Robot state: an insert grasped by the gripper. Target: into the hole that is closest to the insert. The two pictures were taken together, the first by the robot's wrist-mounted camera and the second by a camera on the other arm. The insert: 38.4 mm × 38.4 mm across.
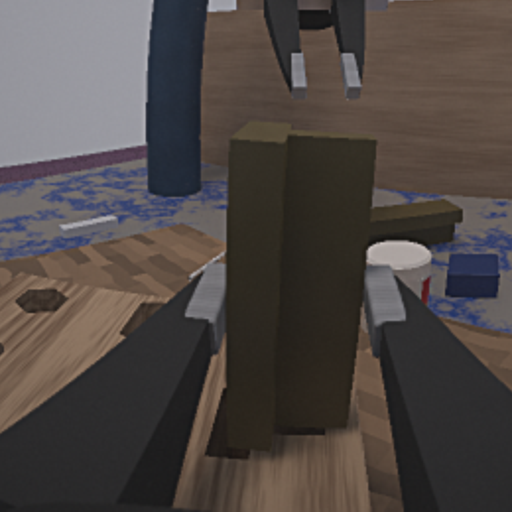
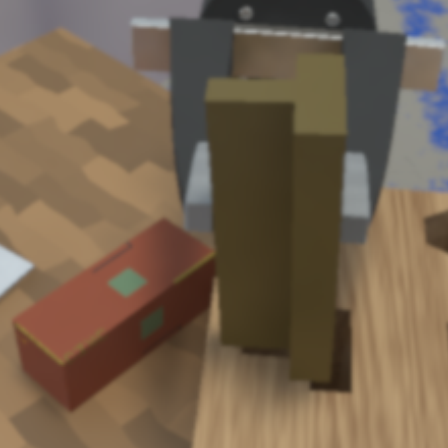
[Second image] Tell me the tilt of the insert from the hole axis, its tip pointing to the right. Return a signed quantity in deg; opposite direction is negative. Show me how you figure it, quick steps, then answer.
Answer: Tip at (276, 336)
50 mm back along its center line: (276, 233)
If it were straight, that would be at (286, 232)
The difference has a component of 9.5 px to the left
At about 3.18 px/mm, that's 9.5 / 3.18 = 3.0 mm
Its rear end leans asin(3.0 / 50) = 3° that way, so its tip points to the right
Answer: 3
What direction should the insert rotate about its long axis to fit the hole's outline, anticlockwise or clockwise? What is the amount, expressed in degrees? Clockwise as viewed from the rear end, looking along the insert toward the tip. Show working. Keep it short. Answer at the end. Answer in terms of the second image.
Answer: Across its tip, its midline runs from (222, 334) to (330, 338)
Matched to the hole, that would run from (222, 334) to (330, 338)
So it's rolled about 0°
Answer: 0°
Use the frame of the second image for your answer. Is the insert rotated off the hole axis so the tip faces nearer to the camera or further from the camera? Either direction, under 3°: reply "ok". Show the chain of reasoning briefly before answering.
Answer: If it were straight, the insert would be seen about 41° from end-on
It's seen about 40° from end-on
Its rear end leans 41 - 40 = 1° nearer to the camera, so its tip points further from the camera
Answer: ok
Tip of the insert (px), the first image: (290, 416)
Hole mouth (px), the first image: (269, 423)
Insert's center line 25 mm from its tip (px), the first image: (293, 364)
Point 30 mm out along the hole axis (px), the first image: (265, 362)
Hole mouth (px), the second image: (297, 345)
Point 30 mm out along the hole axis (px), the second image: (304, 287)
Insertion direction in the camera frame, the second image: [0.00, 0.74, 0.67]
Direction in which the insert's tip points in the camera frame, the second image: [0.06, 0.73, 0.68]
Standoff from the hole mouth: 4.2 mm
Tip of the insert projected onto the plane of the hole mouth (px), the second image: (275, 344)
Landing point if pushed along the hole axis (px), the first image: (291, 424)
